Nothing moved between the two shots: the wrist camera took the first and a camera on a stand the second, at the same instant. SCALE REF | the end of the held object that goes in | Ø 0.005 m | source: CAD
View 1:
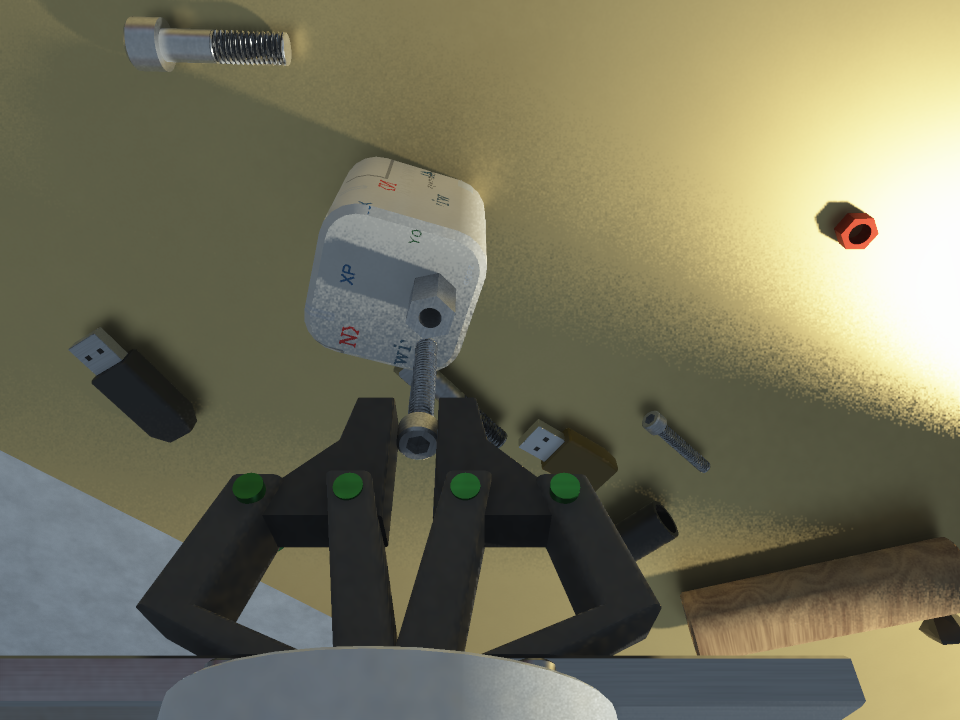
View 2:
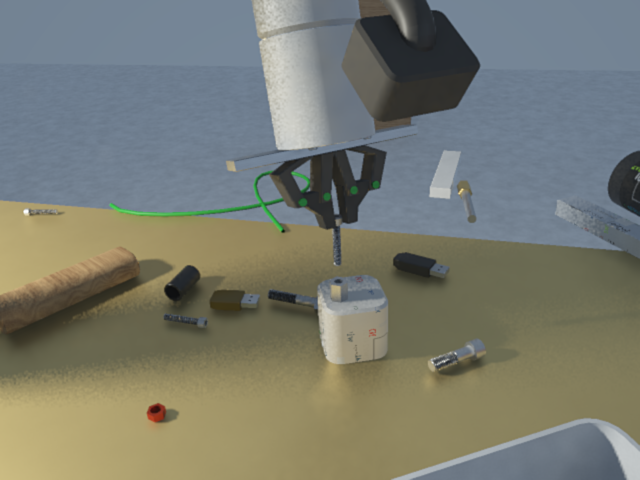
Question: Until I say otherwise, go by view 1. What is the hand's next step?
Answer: It's lined up and straight, so push it straight in.
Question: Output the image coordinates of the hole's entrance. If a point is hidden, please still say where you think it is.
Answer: (430, 318)
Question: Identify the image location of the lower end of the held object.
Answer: (426, 346)
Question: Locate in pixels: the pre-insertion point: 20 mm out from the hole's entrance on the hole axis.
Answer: (424, 364)
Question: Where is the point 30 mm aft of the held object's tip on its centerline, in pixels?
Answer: (419, 433)
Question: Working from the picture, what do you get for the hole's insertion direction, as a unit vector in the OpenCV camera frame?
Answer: [-0.01, -0.54, 0.84]
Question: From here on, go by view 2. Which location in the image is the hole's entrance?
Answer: (338, 281)
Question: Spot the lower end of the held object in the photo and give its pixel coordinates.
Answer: (337, 264)
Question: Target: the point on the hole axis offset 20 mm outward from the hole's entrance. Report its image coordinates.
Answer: (337, 253)
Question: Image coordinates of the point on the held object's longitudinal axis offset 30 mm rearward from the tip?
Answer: (335, 220)
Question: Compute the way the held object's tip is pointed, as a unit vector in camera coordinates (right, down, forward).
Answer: [0.05, 0.88, 0.47]
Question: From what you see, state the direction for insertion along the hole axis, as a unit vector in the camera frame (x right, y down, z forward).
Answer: [0.04, 0.88, 0.47]
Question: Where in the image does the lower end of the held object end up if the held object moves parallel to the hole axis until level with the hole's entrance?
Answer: (338, 281)
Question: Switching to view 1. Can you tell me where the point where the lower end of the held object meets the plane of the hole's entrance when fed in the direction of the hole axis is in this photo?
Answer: (429, 318)
